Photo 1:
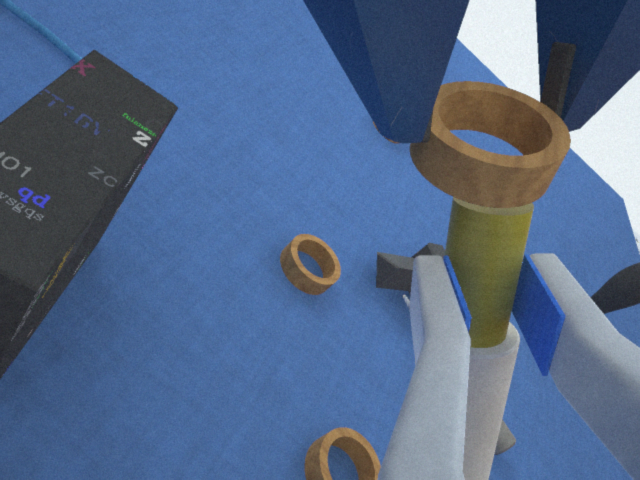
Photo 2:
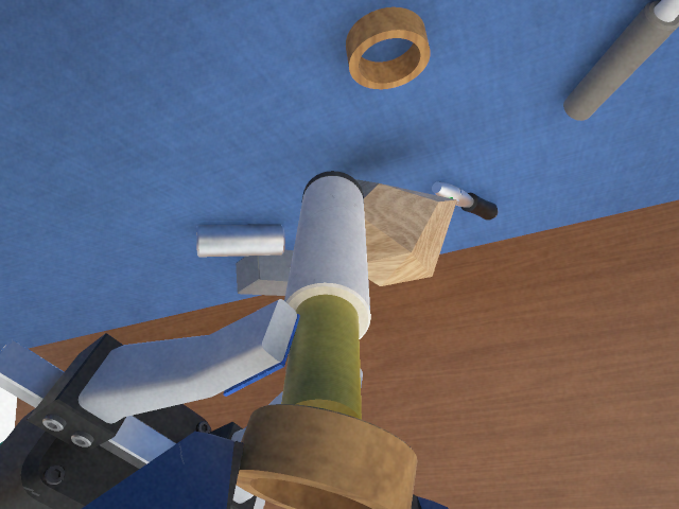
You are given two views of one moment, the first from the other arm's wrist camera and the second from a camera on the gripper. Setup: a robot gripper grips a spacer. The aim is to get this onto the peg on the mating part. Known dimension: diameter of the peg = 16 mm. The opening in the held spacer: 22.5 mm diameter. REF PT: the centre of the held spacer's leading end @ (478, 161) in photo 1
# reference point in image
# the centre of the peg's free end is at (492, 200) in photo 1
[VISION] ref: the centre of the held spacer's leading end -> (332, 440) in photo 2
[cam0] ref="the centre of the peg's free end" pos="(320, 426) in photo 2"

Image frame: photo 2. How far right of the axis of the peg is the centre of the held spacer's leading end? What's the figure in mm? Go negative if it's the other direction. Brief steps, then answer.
Leading end at (332, 440), peg at (320, 426)
Gap along the axis ≈ 6.7 mm
Pushed straight on, it lands at (333, 408)
Its miss has a component of 12.5 px right
Scale that way ≈ 5.3 px/mm
Offset = 12.5 / 5.3 = 2.4 mm
So: 2.4
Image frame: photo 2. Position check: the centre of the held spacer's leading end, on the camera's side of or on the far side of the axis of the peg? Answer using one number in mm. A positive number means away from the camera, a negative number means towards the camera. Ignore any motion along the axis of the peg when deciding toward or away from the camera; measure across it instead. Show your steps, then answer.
Photo 2: leading end at (332, 440), peg at (320, 426)
Photo 1: leading end at (478, 161), peg at (492, 200)
Let g be the gap along the axis, d the offset away from photo 2's camera, and s the offset to the right in photo 2
s ≈ 2.4 mm
In photo 2 it looks 2.1 mm out along the axis: 0.81 g + 0.59 d - 0.01 s = 2.1
In photo 1 it looks -4.2 mm across the axis (right is positive): 0.92 d + 0.4 s = -4.2
Solving: g = 6.7 mm, d = -5.6 mm
So: -5.6
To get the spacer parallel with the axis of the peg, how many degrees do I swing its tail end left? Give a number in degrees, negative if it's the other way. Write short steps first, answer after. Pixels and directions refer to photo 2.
Leading end at (332, 440)
10 mm back along its center line: (316, 502)
If it were straight, that would be at (330, 497)
The difference has a component of 13.7 px left
At about 6.34 px/mm, that's 13.7 / 6.34 = 2.2 mm
Its tail end leans asin(2.2 / 10) = 13° that way, so its leading end points right
So: -13
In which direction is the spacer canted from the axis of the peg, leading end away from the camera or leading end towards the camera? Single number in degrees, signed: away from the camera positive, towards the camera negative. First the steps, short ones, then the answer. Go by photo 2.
If it were straight, the spacer would be seen about 55° from end-on
It's seen about 74° from end-on
Its tail end leans 74 - 55 = 19° away from the camera, so its leading end points towards the camera
So: -19
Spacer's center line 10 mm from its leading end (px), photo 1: (494, 120)
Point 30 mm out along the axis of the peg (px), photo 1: (520, 46)
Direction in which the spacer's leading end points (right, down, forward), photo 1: [-0.11, 0.69, 0.72]
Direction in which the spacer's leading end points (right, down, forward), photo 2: [0.23, -0.76, 0.61]
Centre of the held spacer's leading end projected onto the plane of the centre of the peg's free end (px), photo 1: (473, 191)
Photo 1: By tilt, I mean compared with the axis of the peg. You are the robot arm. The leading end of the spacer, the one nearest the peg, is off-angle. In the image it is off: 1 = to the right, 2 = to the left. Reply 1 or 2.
2
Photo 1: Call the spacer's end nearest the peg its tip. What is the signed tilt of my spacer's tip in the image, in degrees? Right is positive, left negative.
-11°
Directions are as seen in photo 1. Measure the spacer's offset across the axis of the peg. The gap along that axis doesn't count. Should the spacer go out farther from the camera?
No
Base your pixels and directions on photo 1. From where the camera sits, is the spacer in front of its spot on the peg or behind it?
behind
